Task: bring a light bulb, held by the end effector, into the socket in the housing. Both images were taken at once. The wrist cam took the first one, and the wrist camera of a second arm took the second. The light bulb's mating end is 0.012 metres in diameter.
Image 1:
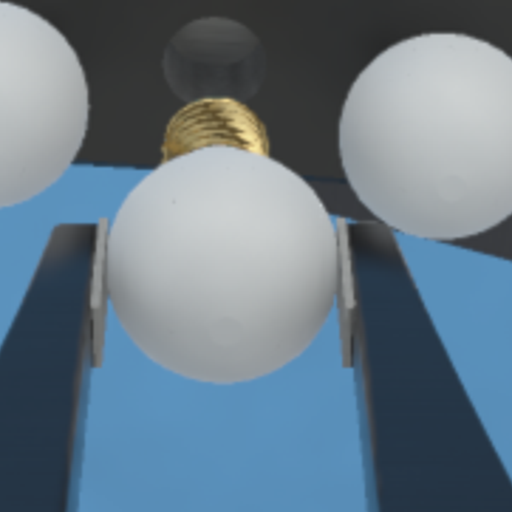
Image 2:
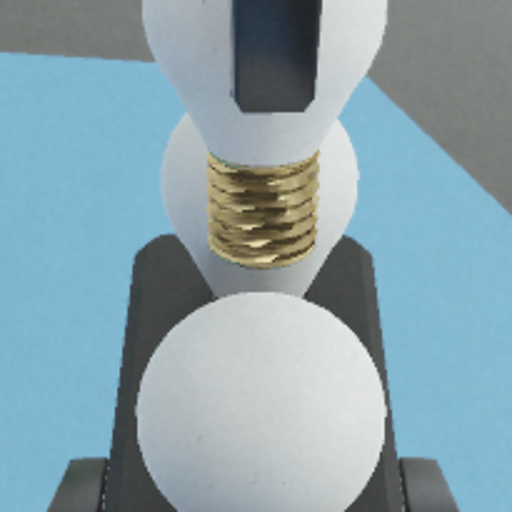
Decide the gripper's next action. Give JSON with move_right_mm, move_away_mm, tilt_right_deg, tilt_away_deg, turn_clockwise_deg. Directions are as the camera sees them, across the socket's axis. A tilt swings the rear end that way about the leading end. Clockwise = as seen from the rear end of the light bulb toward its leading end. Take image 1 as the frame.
{"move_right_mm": -0.1, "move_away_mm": 0.2, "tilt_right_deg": -2, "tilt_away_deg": 0, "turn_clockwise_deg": 0}
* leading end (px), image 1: (215, 140)
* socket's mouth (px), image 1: (214, 64)
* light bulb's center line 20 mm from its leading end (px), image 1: (220, 232)
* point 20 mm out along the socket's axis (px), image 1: (214, 144)
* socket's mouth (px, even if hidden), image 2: (259, 398)
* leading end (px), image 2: (262, 244)
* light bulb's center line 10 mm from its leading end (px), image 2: (263, 158)
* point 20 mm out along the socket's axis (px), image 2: (260, 239)
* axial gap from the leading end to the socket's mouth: 0.0195 m
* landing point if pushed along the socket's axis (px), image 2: (261, 399)
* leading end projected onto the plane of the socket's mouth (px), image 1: (215, 63)
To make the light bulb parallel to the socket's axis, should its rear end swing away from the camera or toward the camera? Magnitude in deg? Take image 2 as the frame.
away, 2 degrees
